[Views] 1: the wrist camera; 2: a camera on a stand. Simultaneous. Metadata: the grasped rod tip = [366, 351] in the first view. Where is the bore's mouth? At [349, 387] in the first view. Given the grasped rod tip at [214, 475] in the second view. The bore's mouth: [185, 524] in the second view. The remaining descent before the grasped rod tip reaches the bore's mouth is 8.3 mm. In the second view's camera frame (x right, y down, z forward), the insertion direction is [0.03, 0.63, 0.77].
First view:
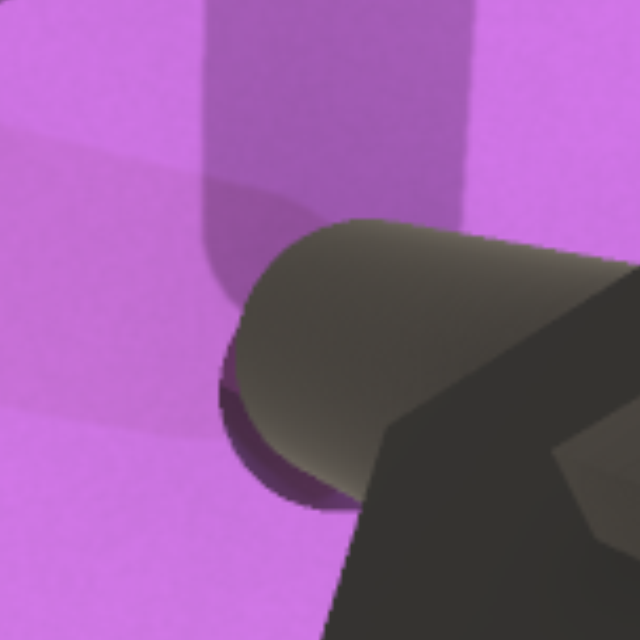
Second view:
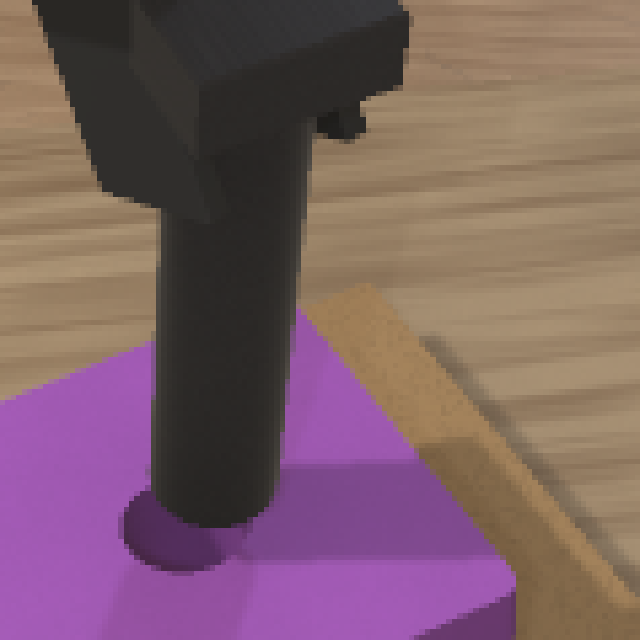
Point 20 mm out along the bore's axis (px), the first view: [406, 464]
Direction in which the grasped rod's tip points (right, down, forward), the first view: [-0.43, -0.04, 0.90]
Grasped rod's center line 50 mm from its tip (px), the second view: [233, 206]
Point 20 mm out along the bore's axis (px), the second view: [174, 413]
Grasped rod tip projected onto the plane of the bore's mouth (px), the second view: [217, 520]
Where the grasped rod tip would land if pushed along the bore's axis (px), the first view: [345, 324]

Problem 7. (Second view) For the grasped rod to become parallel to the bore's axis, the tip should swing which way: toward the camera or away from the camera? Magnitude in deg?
Toward, 7.1°

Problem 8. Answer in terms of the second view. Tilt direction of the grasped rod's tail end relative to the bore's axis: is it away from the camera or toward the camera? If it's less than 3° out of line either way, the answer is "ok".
Toward
